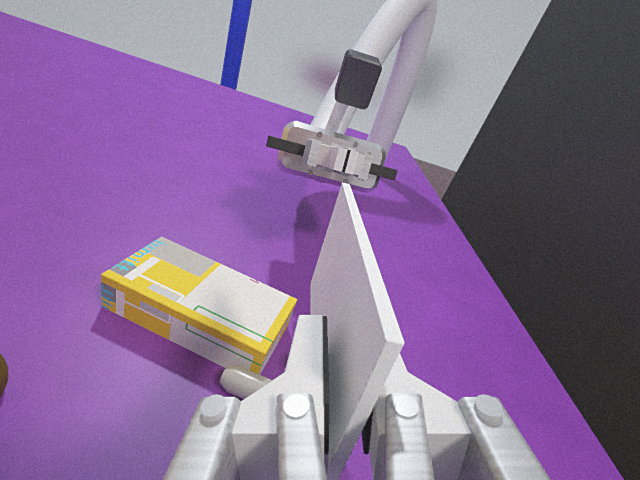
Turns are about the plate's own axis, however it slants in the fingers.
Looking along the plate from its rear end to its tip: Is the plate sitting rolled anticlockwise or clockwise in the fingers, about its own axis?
Clockwise

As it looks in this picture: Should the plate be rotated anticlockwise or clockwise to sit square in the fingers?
Anticlockwise

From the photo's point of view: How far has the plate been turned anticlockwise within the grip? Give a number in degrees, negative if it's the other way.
-16
